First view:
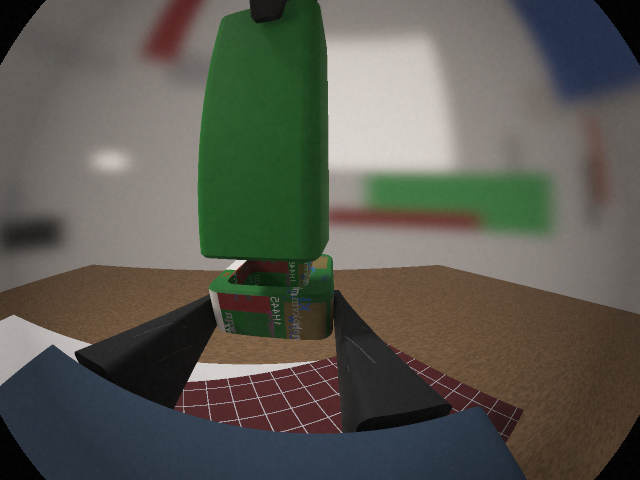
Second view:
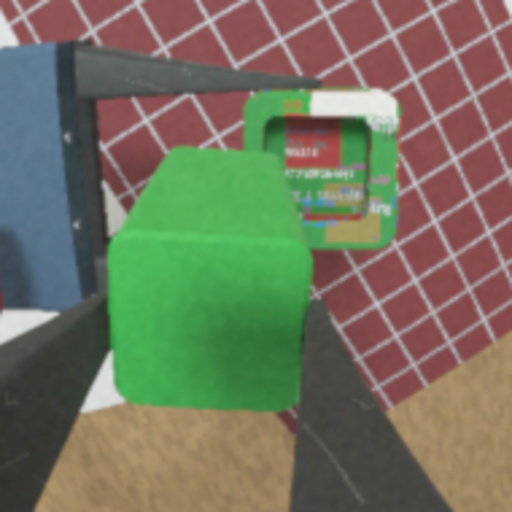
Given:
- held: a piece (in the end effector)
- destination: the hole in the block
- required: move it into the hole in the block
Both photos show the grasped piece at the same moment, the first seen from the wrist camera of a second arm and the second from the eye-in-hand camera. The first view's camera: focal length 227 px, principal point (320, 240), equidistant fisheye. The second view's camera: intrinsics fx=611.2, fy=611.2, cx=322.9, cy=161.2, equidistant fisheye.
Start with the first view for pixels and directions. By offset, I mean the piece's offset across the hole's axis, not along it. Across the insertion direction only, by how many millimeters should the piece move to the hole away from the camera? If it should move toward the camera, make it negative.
+33 mm

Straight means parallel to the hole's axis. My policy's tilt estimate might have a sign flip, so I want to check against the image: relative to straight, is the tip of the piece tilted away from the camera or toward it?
The tip is tilted toward the camera.

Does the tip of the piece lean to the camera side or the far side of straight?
It leans to the camera side, by 6°.
